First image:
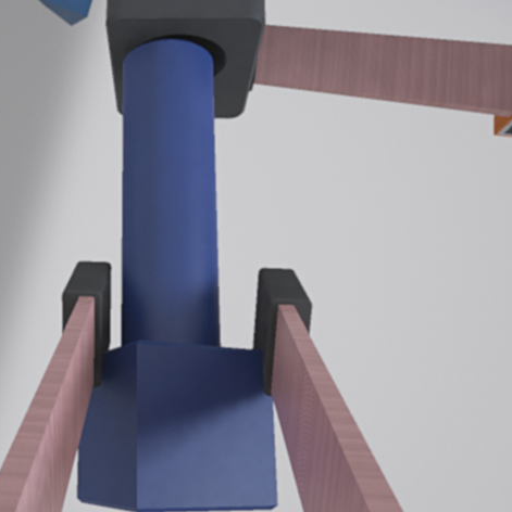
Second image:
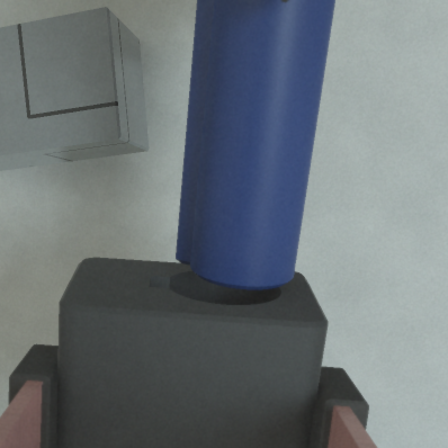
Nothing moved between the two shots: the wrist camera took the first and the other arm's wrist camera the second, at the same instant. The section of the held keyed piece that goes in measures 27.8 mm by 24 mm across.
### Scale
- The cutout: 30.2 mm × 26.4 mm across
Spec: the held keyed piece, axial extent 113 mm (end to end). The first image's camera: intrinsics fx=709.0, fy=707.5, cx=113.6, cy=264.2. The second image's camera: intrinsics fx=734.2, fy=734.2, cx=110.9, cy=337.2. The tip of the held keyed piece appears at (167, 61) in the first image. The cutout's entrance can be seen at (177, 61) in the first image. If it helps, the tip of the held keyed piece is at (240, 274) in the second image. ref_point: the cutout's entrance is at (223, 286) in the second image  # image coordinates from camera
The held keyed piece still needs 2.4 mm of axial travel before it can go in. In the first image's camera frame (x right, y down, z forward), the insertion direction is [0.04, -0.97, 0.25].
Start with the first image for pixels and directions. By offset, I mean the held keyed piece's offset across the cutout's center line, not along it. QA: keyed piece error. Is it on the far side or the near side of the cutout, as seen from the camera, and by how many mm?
Near side, 3.9 mm

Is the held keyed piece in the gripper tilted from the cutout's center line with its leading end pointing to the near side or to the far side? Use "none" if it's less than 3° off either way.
none

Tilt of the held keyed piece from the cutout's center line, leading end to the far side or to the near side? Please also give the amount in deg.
0°

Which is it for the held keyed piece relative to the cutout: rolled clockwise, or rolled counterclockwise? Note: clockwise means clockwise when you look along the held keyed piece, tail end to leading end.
clockwise

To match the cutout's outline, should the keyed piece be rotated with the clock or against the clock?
against
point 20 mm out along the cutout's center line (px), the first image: (176, 128)
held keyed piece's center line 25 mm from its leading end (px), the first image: (168, 147)
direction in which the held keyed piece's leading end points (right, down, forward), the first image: [0.01, -0.97, 0.26]
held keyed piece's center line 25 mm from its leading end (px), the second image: (254, 166)
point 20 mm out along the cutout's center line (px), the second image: (232, 200)
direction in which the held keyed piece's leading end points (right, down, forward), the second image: [-0.05, 0.92, 0.40]
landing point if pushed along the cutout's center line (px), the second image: (239, 283)
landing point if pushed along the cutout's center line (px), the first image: (167, 53)

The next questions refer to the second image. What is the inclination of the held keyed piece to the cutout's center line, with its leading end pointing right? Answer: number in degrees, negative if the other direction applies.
-1

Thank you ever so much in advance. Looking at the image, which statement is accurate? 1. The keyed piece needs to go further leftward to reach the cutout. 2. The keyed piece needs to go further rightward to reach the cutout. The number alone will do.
1

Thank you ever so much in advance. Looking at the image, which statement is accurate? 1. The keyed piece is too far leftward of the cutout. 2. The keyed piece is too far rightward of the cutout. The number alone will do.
2
